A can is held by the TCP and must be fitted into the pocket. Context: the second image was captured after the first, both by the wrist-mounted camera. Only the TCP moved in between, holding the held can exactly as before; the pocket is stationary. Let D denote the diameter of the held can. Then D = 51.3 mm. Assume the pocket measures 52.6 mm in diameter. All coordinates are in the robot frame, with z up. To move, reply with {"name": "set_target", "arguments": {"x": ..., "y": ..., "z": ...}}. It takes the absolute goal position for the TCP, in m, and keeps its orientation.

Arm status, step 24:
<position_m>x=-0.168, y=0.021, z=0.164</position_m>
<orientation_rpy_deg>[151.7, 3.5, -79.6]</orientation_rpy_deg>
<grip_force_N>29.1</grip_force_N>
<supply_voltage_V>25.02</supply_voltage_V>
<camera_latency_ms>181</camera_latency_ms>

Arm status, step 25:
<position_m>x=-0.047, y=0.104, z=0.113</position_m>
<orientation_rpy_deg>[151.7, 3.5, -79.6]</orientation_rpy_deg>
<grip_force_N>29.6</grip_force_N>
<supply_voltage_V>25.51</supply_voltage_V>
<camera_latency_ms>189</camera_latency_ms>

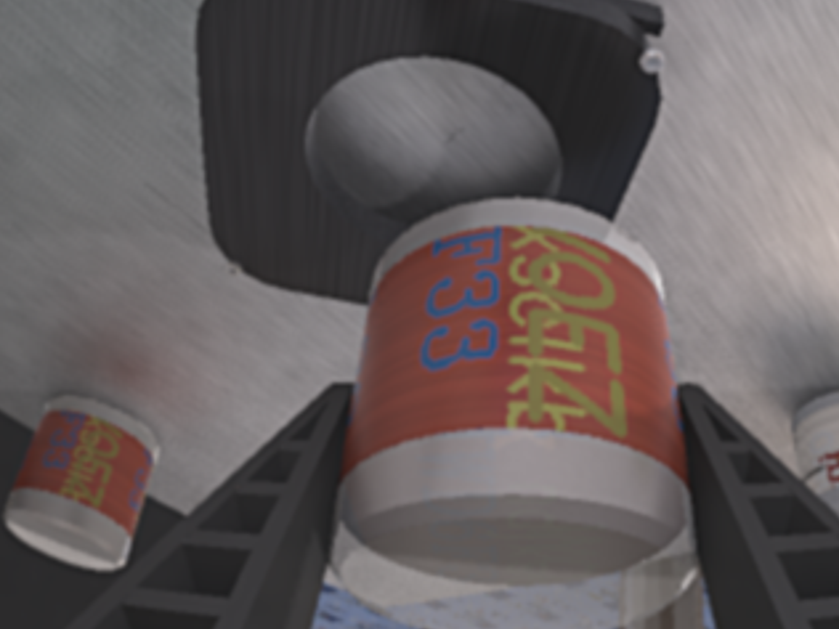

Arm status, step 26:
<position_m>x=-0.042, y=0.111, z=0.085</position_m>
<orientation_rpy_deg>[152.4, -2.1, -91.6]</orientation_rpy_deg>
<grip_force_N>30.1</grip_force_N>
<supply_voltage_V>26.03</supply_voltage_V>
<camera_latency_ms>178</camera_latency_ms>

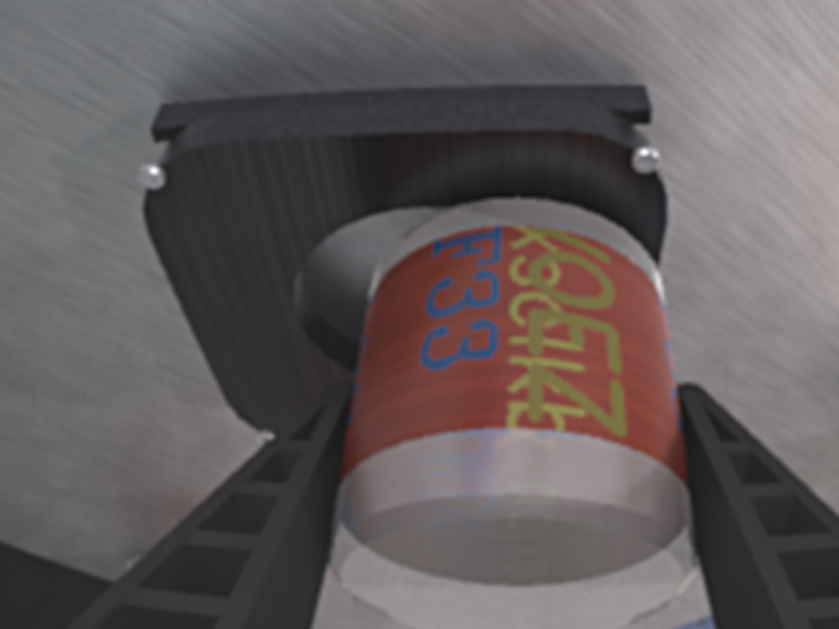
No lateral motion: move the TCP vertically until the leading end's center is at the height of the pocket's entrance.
{"name": "set_target", "arguments": {"x": -0.042, "y": 0.111, "z": 0.083}}
